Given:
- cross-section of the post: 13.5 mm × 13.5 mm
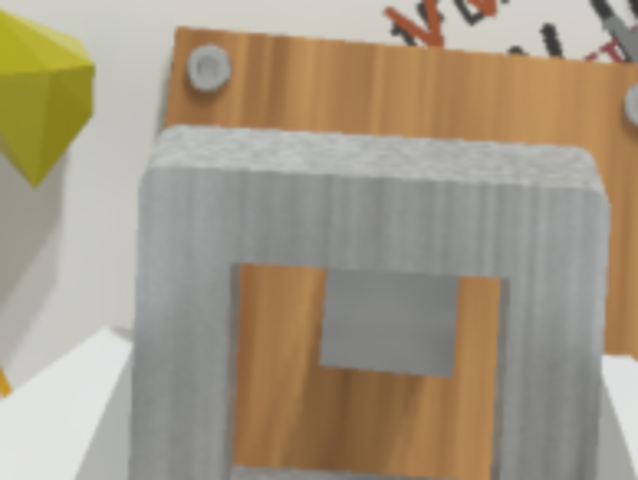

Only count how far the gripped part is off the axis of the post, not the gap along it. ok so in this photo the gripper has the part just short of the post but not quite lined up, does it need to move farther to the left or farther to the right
farther to the right
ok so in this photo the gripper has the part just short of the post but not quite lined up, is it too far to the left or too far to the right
too far to the left
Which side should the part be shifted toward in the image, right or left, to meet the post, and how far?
Right, 2.3 mm
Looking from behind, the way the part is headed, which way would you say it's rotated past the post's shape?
Counterclockwise.
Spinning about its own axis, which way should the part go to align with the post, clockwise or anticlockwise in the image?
It should go clockwise.
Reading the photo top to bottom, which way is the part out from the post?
Toward the bottom
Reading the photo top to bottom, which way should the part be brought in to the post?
Toward the top
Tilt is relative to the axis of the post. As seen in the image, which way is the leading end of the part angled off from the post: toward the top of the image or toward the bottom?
top
